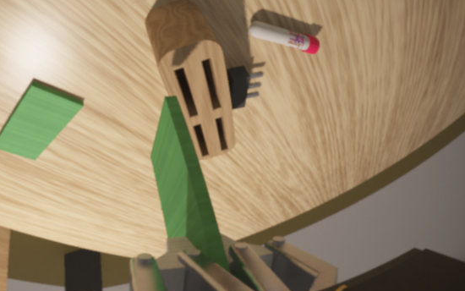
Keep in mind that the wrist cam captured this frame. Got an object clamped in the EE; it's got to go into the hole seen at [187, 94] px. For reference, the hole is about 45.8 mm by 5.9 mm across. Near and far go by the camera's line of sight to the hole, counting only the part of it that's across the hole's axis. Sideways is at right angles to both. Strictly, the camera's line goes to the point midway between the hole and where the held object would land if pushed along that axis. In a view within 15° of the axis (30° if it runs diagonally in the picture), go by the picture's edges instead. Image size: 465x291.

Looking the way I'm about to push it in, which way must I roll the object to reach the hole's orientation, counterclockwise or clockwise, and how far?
Counterclockwise, 25°.

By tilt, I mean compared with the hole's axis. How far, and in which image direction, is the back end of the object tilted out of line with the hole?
3° to the right

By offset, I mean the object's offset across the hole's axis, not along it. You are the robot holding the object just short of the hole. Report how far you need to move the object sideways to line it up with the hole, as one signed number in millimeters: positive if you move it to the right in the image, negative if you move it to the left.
+18 mm

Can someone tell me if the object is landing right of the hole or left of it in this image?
It's landing left of it.

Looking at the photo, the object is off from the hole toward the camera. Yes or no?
Yes

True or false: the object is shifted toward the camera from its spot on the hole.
True
